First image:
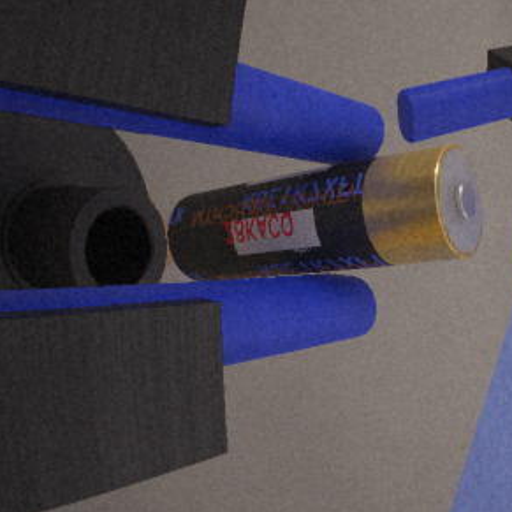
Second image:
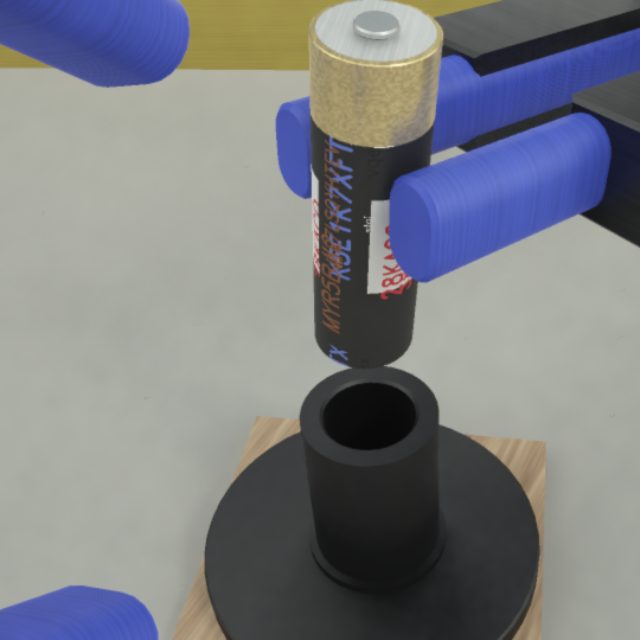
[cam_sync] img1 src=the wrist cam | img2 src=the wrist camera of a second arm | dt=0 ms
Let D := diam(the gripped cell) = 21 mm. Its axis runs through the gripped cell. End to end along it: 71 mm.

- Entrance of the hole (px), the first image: (121, 249)
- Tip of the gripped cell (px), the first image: (199, 237)
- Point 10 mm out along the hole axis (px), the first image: (140, 252)
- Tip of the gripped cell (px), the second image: (363, 332)
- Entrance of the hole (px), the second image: (369, 412)
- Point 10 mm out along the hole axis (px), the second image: (367, 382)
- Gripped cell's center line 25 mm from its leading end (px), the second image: (367, 245)
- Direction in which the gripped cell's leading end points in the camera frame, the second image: [-0.06, 0.68, 0.73]
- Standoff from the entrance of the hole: 30.7 mm
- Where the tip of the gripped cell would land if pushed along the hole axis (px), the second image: (370, 431)
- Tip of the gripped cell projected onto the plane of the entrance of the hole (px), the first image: (131, 231)
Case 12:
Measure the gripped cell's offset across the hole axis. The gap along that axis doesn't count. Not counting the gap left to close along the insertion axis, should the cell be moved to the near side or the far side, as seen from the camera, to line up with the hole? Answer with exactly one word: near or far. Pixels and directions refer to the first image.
near
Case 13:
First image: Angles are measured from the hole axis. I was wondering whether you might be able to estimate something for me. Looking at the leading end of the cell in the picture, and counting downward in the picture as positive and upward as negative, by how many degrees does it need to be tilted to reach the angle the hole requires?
-9°
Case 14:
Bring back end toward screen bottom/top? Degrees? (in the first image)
Toward screen bottom, 9°
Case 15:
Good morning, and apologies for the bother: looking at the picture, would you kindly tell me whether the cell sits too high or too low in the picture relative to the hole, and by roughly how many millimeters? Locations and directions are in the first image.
Too high, by 5.4 mm
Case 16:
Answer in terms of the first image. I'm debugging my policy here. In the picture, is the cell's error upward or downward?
Upward
